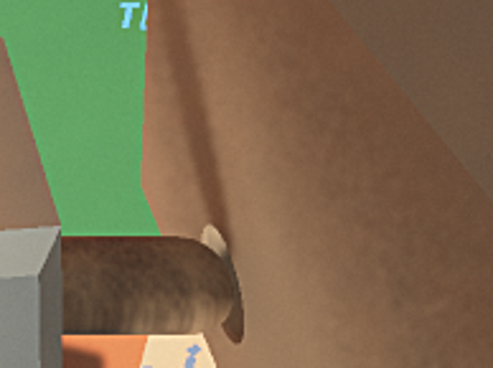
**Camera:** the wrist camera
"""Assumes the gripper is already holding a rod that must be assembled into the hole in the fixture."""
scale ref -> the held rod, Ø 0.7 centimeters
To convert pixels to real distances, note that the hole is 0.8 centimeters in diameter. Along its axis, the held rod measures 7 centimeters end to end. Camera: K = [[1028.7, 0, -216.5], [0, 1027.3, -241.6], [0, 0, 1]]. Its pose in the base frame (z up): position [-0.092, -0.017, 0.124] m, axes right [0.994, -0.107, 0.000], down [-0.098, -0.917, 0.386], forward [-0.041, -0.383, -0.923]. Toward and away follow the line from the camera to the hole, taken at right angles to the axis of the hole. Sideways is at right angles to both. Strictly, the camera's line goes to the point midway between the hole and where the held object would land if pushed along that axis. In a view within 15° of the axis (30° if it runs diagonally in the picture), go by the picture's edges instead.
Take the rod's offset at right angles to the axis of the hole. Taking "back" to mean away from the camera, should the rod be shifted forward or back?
back
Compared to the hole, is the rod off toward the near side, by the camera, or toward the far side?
Toward the near side, 3 mm.
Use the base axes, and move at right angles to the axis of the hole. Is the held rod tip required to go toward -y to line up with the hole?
yes
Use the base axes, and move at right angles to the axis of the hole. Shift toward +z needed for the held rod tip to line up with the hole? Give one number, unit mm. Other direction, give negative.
-2
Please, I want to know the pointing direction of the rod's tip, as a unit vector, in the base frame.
[1.00, -0.10, 0.01]
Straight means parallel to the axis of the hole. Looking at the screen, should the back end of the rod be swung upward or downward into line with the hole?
downward
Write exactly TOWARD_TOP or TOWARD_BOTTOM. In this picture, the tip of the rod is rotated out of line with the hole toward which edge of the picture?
TOWARD_BOTTOM
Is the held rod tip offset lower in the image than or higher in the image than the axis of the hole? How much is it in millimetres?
0 mm
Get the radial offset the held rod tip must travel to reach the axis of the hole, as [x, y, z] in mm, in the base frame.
[0.0, -1.9, -1.8]
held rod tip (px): (229,284)
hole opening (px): (222,282)
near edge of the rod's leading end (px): (236,284)
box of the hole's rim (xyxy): [203, 229, 242, 339]
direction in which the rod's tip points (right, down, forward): [1.00, -0.01, -0.01]
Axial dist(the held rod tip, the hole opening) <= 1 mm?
yes
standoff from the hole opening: 0 mm
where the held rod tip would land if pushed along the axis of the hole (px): (232,284)
